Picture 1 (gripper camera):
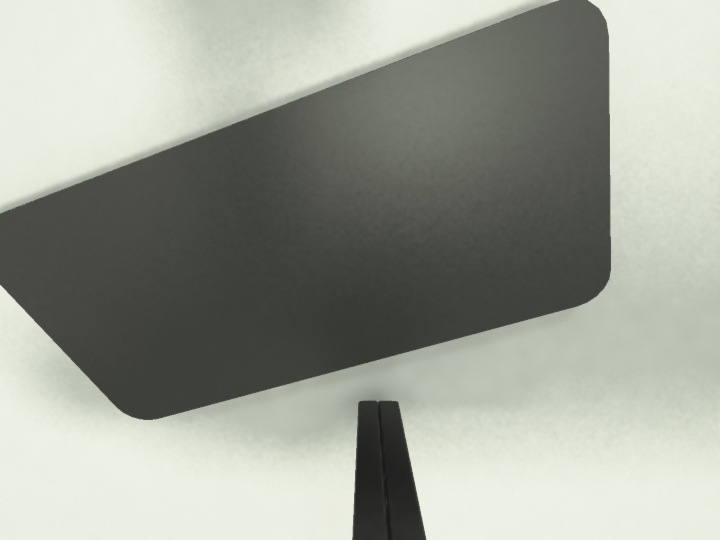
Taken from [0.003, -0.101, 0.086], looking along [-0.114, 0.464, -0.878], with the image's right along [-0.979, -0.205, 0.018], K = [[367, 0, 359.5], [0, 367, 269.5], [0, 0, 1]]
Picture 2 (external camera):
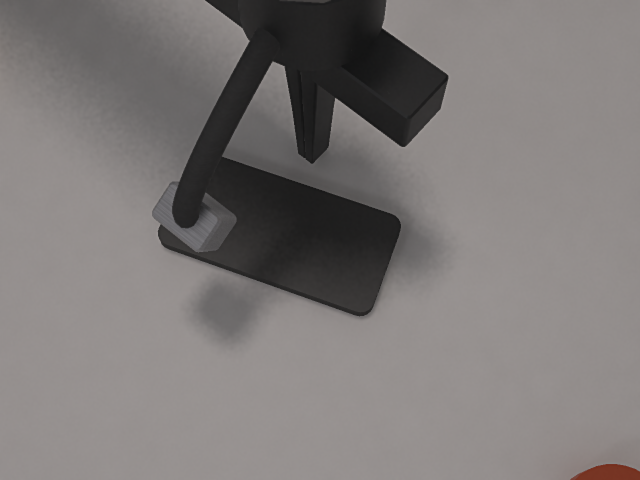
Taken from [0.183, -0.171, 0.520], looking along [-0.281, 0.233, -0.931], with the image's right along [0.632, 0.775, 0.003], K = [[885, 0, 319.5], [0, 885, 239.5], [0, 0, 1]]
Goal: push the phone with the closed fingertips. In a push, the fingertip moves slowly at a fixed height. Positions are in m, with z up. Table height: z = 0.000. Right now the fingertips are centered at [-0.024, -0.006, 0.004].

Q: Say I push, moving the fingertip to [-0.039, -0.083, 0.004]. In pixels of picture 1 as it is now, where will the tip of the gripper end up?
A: [518, 197]

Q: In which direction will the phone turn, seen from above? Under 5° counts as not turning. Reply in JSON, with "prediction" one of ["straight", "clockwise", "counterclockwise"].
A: {"prediction": "counterclockwise"}

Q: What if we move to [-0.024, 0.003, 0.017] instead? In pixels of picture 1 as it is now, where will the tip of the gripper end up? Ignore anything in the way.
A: [373, 468]

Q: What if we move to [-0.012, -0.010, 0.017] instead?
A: [341, 438]
